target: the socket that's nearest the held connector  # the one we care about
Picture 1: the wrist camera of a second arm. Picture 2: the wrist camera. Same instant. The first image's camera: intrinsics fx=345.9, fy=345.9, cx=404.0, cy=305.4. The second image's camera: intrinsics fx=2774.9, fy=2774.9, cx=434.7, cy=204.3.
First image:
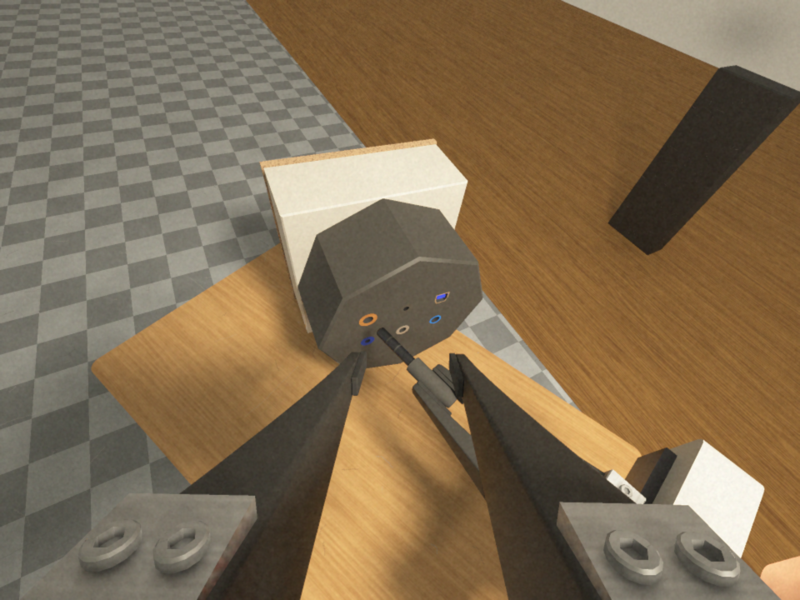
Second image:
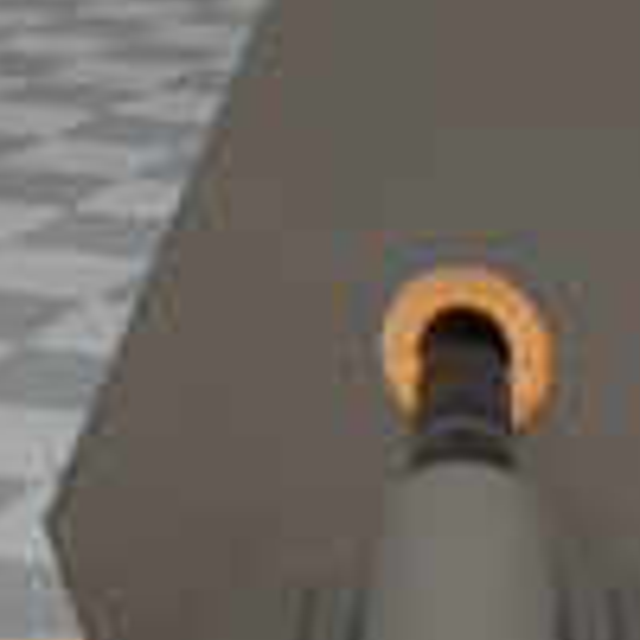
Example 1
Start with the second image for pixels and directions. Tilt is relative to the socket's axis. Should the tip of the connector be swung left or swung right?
It should be swung right.
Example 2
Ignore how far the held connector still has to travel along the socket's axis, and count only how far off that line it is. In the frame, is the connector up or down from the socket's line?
It's up from the line in the frame.
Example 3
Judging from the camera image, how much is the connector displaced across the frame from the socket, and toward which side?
3.6 mm toward the right
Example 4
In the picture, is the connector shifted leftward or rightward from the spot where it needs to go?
It's shifted rightward.
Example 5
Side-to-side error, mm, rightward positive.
3.6 mm
